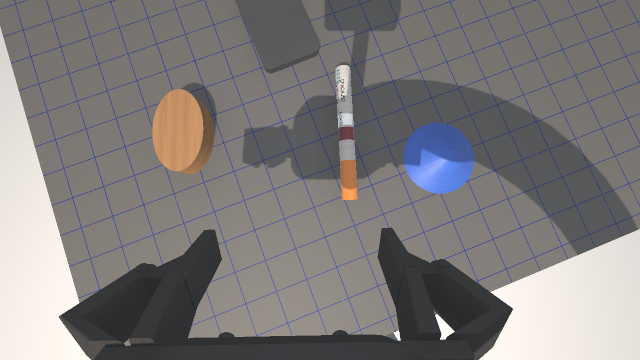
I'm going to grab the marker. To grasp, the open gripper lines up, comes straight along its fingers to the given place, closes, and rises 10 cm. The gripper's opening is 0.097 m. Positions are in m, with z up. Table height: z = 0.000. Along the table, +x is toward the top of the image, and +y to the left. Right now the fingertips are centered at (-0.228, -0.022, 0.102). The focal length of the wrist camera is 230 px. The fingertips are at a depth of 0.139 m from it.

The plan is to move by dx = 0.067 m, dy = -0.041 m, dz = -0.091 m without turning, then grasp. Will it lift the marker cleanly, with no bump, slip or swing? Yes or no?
Yes
